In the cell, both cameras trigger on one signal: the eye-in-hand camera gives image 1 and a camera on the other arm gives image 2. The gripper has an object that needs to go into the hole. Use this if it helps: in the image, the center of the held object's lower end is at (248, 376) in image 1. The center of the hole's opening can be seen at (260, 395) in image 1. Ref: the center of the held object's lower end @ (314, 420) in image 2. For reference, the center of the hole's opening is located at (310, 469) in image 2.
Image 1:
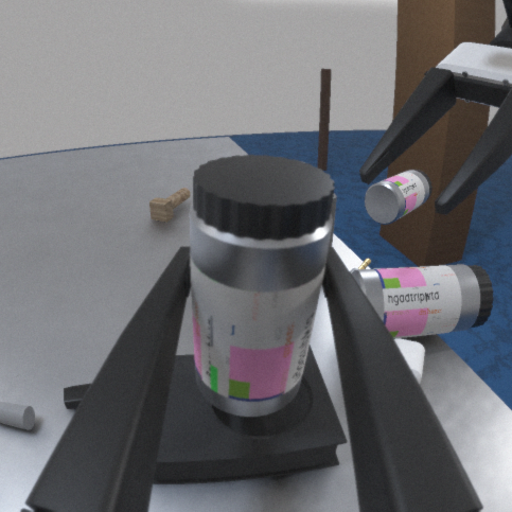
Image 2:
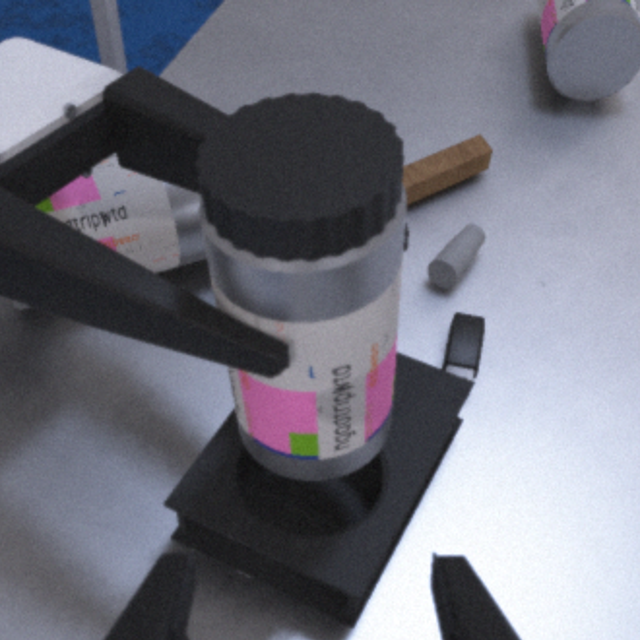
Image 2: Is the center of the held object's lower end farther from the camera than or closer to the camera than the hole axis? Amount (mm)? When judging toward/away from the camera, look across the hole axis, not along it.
Farther, 7.4 mm
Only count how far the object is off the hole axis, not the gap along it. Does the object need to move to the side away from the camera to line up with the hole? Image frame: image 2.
No
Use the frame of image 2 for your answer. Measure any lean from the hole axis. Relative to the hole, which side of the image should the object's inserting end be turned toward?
Left
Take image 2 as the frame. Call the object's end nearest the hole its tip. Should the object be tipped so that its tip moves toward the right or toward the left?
Its tip should move toward the left.
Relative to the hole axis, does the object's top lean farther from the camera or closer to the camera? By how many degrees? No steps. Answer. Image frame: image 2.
Closer, 1°
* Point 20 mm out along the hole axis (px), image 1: (261, 371)
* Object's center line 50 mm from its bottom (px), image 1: (254, 302)
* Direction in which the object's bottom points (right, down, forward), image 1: [-0.05, 0.91, 0.42]
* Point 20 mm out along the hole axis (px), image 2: (311, 437)
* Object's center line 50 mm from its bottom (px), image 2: (308, 320)
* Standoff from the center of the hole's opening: 20.2 mm
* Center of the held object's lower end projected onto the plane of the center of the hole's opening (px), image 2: (312, 453)
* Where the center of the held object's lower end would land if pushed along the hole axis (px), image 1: (248, 400)
